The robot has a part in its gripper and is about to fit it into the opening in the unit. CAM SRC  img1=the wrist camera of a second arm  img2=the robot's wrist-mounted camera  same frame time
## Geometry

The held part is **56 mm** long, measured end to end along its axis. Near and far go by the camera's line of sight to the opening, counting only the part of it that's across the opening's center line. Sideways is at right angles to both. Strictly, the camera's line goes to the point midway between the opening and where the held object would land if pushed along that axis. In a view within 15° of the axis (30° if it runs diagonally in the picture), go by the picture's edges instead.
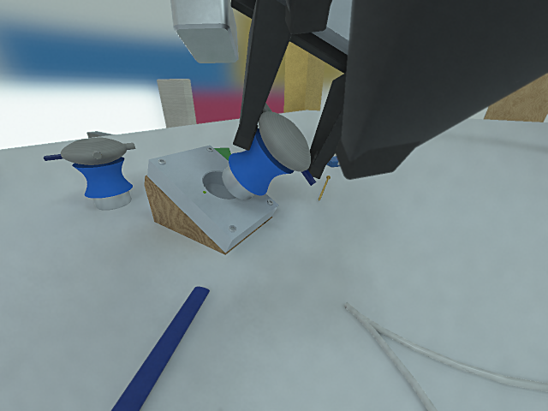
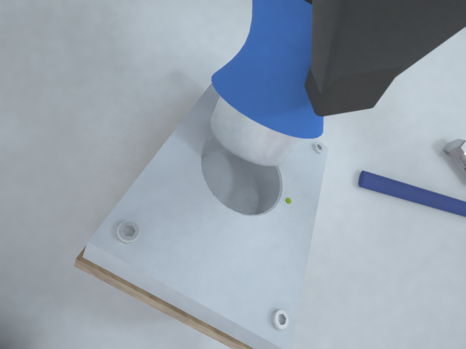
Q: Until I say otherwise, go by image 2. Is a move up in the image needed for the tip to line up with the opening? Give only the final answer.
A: no
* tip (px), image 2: [249, 138]
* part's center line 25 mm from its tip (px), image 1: [261, 163]
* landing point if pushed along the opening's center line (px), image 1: [234, 189]
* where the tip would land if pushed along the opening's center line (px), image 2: [242, 146]
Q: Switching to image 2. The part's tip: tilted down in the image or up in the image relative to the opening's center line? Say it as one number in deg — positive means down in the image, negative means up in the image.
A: 16.3
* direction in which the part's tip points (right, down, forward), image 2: [-0.39, 0.73, 0.57]
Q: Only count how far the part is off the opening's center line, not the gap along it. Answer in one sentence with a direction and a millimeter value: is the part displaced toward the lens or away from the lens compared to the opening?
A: It is displaced 6.6 mm away from the lens.
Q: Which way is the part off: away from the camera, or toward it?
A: away
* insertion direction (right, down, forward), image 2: [-0.50, 0.44, 0.75]
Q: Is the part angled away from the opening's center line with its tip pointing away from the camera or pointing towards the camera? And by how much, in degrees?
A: 13.0 degrees towards
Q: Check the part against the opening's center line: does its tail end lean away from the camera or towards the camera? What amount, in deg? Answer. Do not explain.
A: 13.0 degrees away
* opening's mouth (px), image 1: [223, 184]
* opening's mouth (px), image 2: [244, 170]
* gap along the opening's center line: 4.7 mm
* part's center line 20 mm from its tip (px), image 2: [280, 79]
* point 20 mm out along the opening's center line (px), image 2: [284, 135]
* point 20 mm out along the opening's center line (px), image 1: [231, 162]
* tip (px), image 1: [236, 184]
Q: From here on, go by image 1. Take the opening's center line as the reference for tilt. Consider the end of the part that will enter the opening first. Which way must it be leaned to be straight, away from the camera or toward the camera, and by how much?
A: Away from the camera, 2.6°
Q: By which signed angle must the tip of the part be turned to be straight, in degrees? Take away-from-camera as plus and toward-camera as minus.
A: +2.6°
